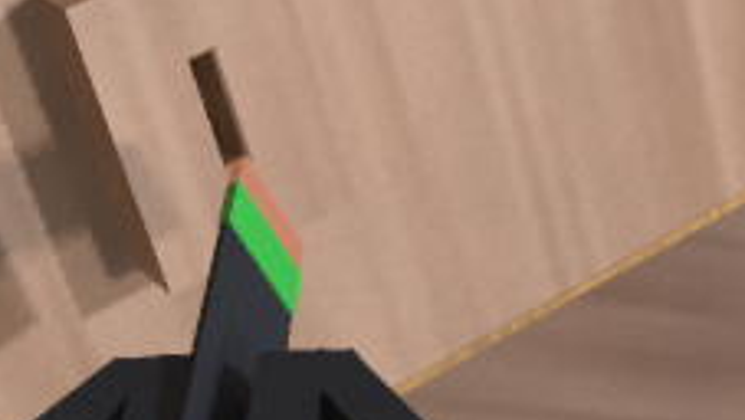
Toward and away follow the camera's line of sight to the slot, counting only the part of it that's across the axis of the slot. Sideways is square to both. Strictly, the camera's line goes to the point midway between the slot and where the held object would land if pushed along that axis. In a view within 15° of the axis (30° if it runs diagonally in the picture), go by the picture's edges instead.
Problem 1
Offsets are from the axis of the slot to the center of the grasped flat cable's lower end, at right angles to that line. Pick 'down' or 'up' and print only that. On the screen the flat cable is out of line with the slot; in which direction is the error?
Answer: down
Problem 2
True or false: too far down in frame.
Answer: True
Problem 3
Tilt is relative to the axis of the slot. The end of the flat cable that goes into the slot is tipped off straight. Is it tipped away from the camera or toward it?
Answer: away
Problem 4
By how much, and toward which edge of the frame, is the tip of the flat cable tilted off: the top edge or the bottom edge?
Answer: 22° toward the top edge
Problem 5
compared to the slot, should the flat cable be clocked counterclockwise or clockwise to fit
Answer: clockwise
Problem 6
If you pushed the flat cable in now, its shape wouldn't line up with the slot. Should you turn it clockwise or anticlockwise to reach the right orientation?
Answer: Turn it clockwise.
